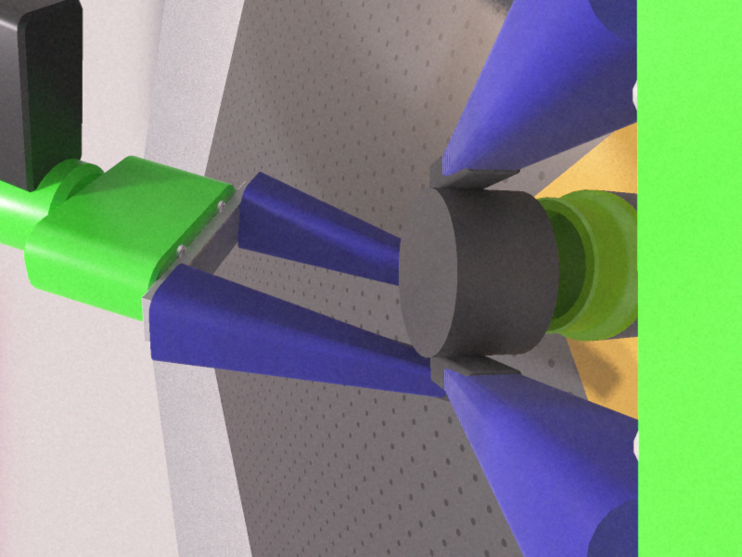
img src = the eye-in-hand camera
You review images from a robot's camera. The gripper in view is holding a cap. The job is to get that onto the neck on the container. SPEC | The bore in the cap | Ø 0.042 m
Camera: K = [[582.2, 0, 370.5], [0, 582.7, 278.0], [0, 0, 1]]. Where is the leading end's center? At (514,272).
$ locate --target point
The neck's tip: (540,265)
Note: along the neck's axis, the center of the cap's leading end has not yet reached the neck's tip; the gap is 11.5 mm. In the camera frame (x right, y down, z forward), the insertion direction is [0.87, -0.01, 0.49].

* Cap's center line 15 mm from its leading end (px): (465,272)
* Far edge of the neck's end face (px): (496,266)
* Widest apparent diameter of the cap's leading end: 163 px
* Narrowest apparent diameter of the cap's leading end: 81 px
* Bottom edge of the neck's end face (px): (540,330)
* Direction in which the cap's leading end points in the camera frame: [0.97, 0.00, 0.25]
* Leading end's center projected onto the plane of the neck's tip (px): (543,272)
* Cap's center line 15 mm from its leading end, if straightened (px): (472,273)
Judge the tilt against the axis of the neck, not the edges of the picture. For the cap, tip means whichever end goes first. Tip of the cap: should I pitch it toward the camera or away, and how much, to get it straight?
Away, 14°
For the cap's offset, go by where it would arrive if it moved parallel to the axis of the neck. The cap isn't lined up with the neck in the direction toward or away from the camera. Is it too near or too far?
Too near
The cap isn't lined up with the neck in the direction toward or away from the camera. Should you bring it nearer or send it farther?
Farther
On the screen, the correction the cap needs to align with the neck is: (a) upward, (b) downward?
(a) upward
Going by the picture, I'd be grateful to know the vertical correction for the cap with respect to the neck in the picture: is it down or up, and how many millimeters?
Up, 2.0 mm
